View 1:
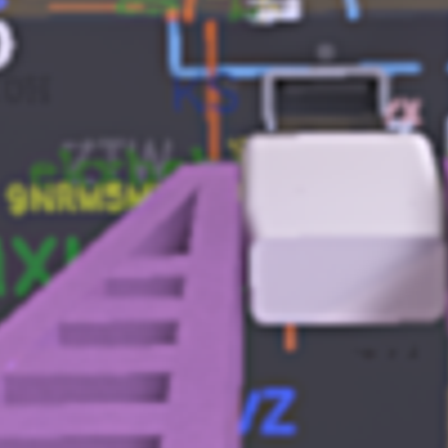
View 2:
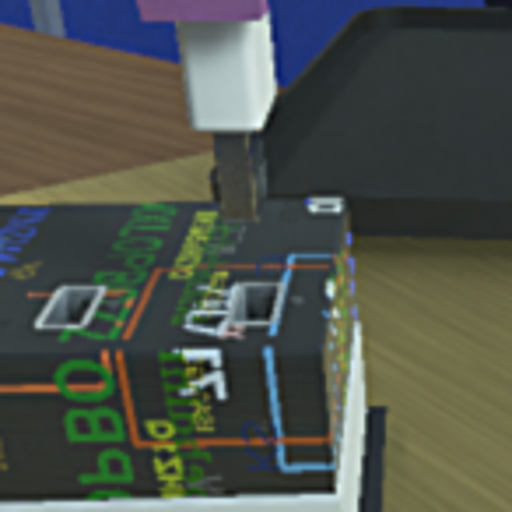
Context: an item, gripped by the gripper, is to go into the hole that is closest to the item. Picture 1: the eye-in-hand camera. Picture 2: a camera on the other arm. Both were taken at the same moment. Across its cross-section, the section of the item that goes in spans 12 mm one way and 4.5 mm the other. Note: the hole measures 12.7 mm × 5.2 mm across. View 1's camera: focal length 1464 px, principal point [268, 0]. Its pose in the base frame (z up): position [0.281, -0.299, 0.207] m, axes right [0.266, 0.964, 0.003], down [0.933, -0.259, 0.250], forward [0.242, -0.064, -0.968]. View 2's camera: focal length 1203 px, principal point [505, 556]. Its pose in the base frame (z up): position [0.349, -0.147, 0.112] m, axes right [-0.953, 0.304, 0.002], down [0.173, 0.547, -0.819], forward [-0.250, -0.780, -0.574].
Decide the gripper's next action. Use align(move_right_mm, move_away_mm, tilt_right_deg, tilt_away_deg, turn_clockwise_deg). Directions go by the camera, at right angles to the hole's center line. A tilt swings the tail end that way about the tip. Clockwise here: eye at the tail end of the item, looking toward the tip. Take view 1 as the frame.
align(0.1, 0.1, 0, 1, 0)
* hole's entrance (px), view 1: [326, 96]
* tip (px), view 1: [330, 135]
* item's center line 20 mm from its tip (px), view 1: [339, 205]
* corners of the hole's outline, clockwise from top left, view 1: [271, 76], [380, 74], [380, 116], [271, 118]
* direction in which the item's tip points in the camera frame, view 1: [0.00, -0.24, 0.97]
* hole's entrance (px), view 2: [256, 303]
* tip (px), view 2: [245, 206]
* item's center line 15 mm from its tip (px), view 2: [232, 87]
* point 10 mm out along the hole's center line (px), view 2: [247, 232]
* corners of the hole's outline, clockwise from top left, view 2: [243, 285], [280, 284], [270, 321], [231, 322]
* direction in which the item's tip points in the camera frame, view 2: [-0.01, 0.82, 0.57]
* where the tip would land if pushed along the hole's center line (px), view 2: [257, 302]
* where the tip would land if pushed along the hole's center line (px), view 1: [325, 95]
